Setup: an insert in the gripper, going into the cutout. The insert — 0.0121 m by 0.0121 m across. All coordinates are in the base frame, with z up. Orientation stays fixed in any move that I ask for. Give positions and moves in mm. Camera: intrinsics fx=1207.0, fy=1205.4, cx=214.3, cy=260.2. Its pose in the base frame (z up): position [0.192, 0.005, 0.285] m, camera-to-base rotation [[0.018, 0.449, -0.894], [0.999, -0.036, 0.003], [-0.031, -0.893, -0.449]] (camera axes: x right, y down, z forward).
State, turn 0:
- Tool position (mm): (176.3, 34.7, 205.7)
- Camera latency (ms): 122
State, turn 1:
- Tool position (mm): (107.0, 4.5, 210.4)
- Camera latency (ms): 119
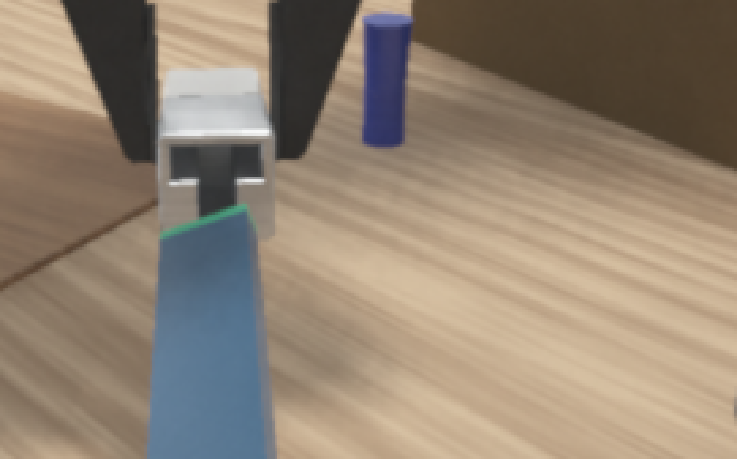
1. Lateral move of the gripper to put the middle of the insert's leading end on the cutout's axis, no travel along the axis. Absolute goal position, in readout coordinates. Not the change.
(106.8, 4.6, 212.2)
